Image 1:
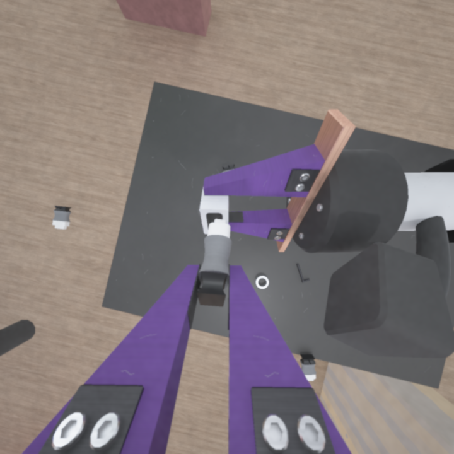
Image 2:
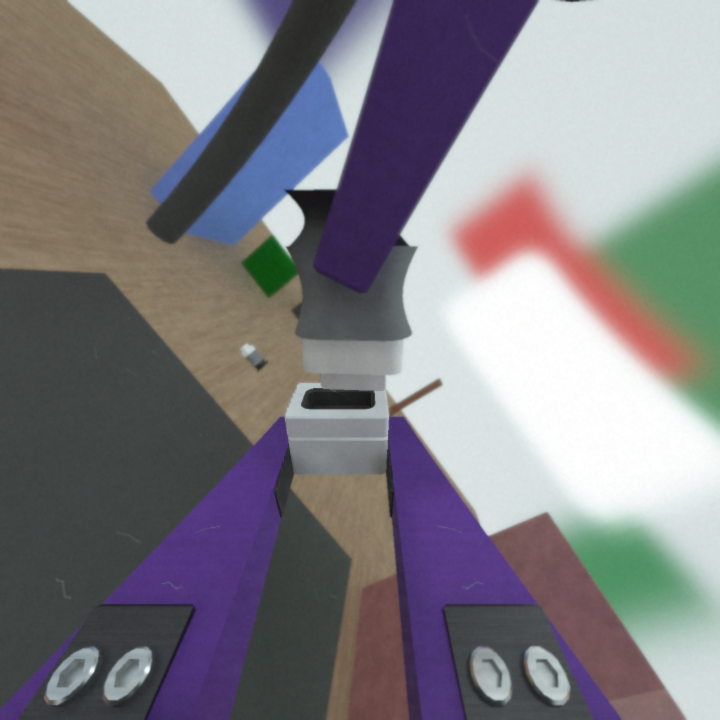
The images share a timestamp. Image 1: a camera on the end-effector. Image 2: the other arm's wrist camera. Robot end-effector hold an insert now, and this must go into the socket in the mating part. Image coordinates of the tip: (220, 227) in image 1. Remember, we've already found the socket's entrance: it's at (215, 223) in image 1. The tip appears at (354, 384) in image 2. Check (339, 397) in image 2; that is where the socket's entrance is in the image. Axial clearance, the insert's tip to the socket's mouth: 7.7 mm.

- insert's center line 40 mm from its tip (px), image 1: (213, 286)
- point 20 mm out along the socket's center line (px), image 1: (213, 246)
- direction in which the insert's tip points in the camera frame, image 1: [0.06, -0.80, 0.59]
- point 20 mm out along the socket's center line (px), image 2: (336, 339)
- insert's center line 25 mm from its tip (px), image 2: (352, 296)
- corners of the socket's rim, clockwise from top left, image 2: (308, 389), (371, 389), (372, 407), (302, 407)
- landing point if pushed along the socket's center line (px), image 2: (354, 406)
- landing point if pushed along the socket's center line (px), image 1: (220, 218)

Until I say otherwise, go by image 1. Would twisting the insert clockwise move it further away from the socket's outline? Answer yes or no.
Yes

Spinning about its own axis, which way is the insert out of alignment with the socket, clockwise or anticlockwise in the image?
It's out clockwise.

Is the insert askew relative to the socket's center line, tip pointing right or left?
right

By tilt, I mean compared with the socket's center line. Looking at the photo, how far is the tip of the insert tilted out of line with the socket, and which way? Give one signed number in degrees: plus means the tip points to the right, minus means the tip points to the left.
2.9°

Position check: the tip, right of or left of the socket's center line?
right

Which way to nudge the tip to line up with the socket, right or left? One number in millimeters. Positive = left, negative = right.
+4

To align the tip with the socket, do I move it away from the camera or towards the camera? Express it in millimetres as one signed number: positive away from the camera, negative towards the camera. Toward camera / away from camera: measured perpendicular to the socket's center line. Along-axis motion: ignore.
+5

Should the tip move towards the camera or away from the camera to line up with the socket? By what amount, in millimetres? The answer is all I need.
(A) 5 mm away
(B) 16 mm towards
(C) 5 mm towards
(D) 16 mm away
A
